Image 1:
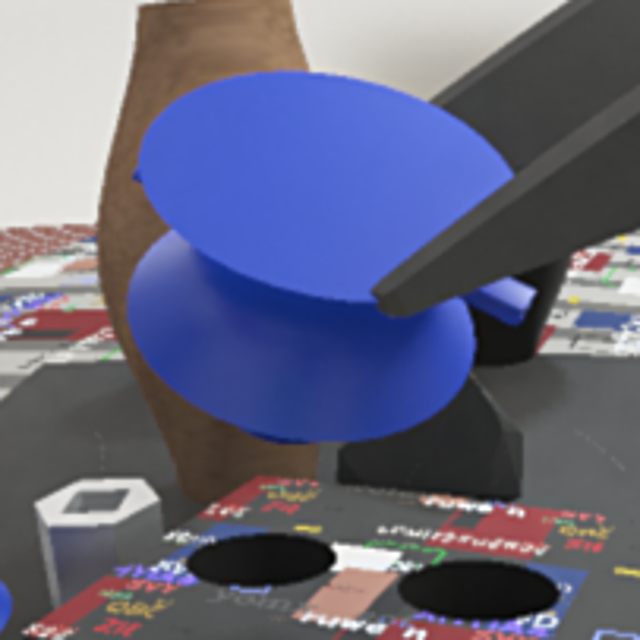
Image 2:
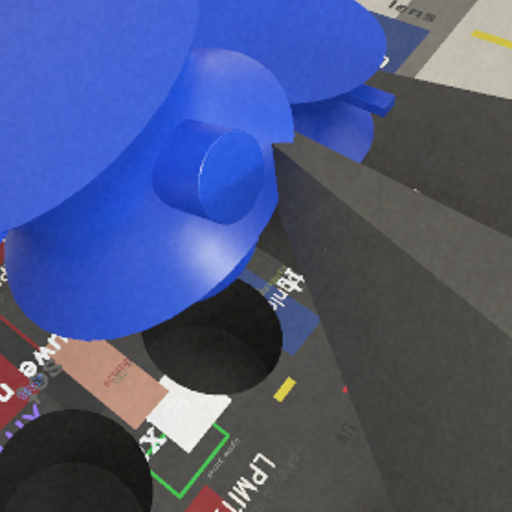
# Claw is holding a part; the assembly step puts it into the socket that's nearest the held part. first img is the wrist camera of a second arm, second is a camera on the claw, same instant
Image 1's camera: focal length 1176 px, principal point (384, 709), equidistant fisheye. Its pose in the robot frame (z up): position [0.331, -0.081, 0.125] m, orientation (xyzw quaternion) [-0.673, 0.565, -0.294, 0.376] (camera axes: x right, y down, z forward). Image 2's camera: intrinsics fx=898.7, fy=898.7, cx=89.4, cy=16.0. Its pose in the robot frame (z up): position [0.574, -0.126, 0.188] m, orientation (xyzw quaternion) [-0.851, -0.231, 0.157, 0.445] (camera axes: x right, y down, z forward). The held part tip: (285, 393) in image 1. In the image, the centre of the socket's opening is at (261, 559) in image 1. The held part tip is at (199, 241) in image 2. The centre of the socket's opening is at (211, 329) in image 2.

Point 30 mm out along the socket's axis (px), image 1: (255, 405)
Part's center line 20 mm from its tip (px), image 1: (303, 311)
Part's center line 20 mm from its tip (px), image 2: (139, 180)
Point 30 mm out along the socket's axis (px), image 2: (224, 234)
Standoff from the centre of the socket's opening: 33.1 mm
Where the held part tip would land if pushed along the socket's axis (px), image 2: (187, 347)
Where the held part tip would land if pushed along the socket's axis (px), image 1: (290, 565)
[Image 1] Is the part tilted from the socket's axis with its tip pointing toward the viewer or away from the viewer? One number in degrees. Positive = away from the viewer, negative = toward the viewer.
+34
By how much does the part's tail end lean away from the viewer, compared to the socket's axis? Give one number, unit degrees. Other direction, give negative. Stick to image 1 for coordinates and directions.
-34
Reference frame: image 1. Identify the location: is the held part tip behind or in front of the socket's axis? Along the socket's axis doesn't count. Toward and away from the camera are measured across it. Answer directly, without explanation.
In front
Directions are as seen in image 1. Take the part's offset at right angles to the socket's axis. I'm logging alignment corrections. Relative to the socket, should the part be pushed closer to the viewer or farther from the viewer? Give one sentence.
It should be pushed farther from the viewer.
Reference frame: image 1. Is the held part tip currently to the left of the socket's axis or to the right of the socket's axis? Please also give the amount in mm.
Right, 5.4 mm
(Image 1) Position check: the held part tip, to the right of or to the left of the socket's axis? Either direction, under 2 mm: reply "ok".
Right
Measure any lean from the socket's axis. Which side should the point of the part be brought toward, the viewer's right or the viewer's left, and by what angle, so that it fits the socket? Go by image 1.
The viewer's right, 9°
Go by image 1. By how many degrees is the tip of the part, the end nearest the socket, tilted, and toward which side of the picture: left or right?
9° to the left
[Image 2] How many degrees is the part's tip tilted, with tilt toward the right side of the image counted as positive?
34°
